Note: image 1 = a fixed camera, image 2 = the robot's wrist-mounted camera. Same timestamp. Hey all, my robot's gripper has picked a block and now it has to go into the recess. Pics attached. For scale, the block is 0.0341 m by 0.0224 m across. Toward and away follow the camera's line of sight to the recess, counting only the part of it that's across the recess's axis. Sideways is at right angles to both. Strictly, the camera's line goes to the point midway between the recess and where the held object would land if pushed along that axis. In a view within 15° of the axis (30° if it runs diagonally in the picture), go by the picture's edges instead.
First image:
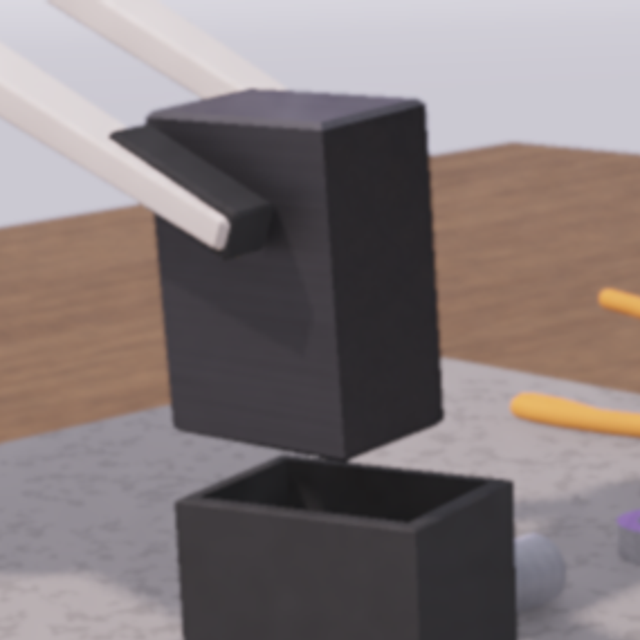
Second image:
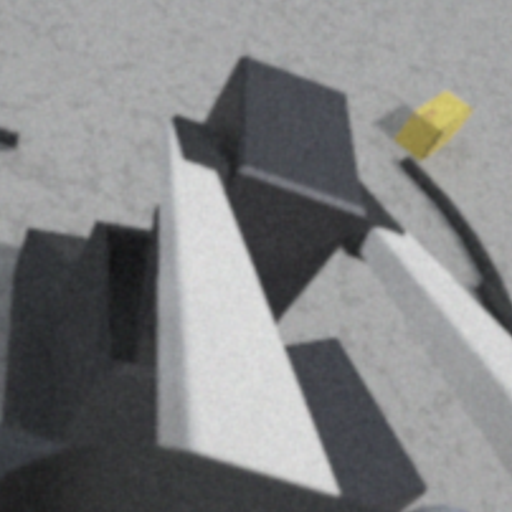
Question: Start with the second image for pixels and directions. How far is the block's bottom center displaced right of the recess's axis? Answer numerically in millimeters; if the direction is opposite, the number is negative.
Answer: 4.9

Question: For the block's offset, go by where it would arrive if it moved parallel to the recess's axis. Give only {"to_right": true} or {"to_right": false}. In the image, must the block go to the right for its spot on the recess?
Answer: {"to_right": false}

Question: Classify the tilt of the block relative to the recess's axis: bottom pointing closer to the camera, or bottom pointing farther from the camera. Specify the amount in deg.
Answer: Closer, 1.2 degrees

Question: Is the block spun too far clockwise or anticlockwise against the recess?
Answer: clockwise

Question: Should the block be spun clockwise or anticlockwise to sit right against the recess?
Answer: anticlockwise

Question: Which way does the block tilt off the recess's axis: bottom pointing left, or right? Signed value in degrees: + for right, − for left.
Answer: -2.3

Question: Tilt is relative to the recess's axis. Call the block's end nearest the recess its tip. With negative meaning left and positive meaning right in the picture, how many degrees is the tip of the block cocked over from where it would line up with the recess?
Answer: -2.3°

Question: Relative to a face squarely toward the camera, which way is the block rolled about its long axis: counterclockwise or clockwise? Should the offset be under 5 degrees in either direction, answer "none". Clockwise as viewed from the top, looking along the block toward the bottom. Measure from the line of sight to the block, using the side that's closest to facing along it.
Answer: Counterclockwise

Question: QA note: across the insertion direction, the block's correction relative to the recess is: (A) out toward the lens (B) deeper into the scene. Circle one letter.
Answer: B

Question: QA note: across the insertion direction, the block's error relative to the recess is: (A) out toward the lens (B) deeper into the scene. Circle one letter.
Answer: A
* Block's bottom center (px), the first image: (307, 429)
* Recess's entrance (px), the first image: (344, 489)
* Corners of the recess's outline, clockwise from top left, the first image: (198, 497), (286, 459), (490, 481), (408, 523)
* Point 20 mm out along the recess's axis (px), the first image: (338, 358)
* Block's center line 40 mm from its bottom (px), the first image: (288, 161)
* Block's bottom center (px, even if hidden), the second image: (192, 287)
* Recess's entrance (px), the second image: (160, 297)
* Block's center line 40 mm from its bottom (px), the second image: (278, 157)
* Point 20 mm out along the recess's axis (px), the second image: (191, 241)
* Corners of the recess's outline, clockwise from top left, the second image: (106, 228), (202, 245), (221, 375), (110, 360)
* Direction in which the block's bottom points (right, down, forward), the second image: [-0.32, 0.69, 0.65]
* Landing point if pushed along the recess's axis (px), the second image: (177, 313)
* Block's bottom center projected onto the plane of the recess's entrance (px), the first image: (311, 492)
